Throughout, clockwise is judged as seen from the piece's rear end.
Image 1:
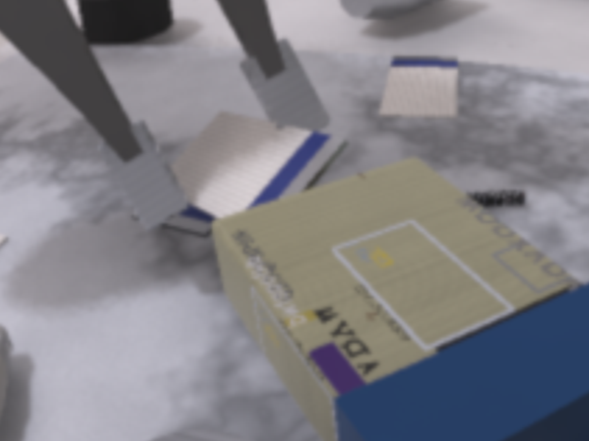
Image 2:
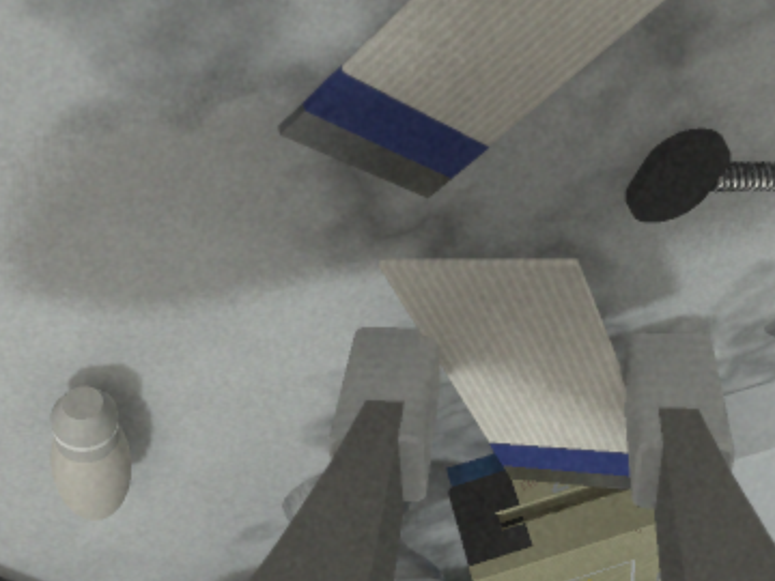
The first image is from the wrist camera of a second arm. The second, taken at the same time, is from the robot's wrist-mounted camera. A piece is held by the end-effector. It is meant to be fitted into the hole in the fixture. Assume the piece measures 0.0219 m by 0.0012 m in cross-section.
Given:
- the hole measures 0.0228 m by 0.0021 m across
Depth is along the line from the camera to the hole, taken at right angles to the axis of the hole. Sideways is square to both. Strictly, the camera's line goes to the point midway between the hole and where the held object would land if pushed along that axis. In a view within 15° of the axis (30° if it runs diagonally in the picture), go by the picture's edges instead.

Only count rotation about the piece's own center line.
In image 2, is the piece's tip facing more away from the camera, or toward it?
away
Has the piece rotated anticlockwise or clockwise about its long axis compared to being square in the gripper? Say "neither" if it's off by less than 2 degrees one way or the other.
clockwise
